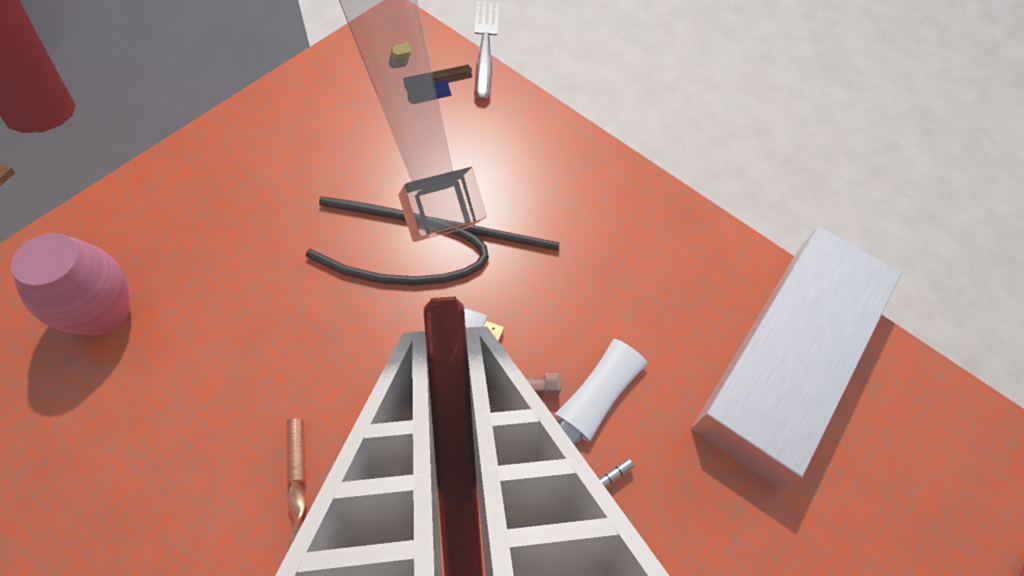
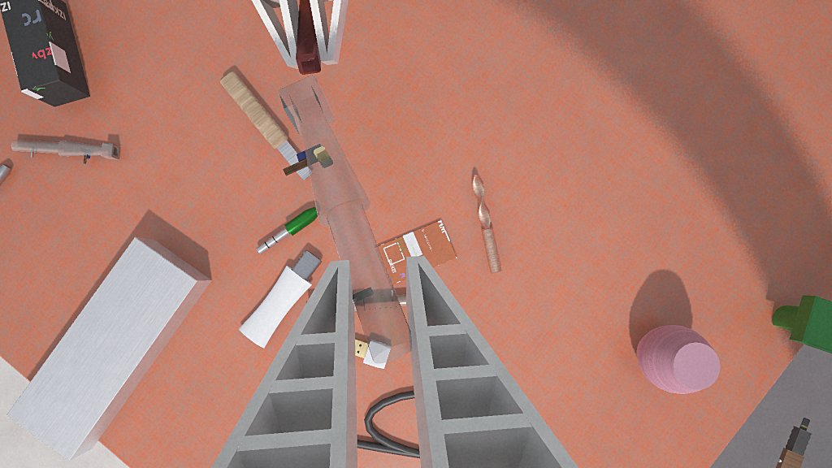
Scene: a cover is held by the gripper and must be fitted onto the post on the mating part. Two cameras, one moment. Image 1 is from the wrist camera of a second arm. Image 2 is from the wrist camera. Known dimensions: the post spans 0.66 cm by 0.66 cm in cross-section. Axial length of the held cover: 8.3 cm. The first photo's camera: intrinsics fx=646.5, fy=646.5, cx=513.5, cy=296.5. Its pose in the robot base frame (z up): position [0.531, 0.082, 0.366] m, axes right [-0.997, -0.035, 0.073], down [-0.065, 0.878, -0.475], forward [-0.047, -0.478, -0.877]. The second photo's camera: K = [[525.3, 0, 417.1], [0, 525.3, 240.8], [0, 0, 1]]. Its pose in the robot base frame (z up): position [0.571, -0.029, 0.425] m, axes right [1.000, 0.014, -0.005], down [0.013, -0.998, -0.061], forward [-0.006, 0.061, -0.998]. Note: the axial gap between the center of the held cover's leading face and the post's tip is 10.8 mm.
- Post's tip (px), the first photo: (443,298)
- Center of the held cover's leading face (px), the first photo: (449,230)
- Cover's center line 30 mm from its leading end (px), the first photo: (394,52)
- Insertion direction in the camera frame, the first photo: [0.06, 0.99, 0.16]
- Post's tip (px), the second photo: (308,66)
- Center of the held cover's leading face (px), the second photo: (303,96)
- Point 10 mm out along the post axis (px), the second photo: (307,85)
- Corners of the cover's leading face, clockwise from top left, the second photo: (277,89), (313,73), (328,101), (294,117)
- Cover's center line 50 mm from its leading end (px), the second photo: (350,228)
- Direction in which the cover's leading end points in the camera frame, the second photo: [-0.34, -0.77, 0.53]
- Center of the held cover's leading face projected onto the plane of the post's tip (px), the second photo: (304,75)
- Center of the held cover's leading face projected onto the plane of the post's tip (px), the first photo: (453,295)
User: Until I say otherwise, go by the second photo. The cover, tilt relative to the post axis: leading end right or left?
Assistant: Left
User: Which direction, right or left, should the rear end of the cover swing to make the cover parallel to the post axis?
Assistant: Left
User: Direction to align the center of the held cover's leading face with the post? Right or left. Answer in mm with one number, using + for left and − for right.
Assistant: -1.0
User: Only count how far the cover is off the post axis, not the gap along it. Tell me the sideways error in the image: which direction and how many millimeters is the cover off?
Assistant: Left, 1.0 mm
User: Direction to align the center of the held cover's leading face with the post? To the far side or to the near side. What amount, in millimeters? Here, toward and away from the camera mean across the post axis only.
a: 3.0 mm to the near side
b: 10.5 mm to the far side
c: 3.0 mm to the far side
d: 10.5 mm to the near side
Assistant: a
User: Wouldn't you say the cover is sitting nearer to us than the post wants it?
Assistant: No
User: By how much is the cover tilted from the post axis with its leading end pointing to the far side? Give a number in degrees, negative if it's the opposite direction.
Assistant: -3
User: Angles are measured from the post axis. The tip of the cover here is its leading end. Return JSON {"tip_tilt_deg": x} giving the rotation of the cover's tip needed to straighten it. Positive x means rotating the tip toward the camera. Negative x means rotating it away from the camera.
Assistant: {"tip_tilt_deg": -3}
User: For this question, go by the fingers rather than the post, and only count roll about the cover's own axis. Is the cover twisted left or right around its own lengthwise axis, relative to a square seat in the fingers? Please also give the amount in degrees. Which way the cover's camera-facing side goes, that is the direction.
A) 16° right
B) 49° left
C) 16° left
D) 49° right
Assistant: C
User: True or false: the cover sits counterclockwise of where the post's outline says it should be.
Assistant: True.
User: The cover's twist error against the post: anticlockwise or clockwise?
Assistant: The twist error is anticlockwise.
